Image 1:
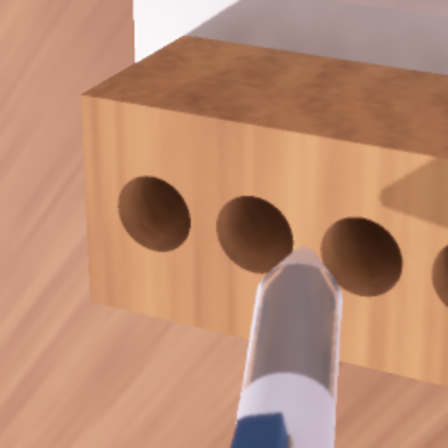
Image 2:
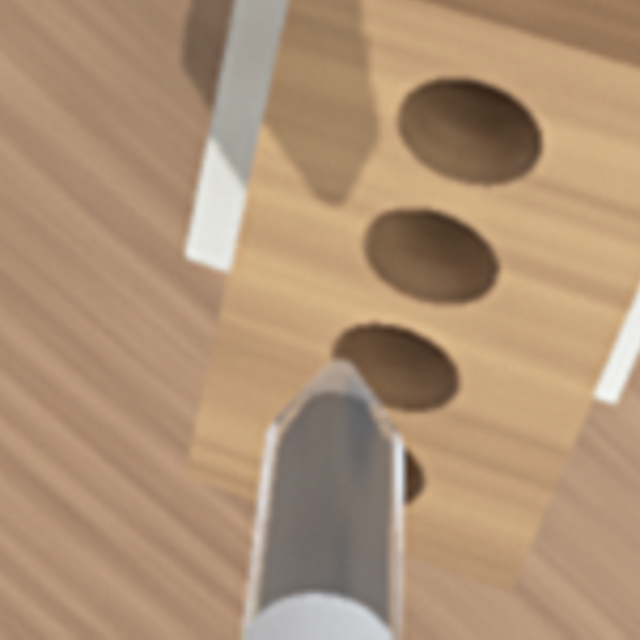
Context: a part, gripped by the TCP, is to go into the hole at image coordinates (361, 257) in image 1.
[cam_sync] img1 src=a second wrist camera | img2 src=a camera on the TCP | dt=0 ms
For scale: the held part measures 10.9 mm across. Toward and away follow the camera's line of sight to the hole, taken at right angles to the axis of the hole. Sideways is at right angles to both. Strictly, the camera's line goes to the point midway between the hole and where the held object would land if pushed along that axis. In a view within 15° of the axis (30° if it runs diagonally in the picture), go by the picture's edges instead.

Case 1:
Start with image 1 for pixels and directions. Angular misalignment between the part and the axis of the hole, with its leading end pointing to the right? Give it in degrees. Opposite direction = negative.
-20

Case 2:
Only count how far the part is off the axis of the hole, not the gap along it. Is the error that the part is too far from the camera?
No

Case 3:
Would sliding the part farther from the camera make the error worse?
No

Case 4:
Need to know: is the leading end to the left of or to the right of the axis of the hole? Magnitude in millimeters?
Left, 6.1 mm

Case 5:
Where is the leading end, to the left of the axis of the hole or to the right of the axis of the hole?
Left
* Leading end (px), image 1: (304, 254)
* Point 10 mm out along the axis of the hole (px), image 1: (335, 288)
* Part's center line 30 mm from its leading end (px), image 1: (287, 406)
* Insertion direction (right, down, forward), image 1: [0.38, -0.33, 0.86]
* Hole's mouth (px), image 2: (429, 257)
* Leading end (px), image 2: (339, 373)
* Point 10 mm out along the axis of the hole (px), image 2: (406, 351)
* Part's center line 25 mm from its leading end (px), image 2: (324, 597)
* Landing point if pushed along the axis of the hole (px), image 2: (369, 268)
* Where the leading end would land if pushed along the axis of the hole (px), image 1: (335, 221)
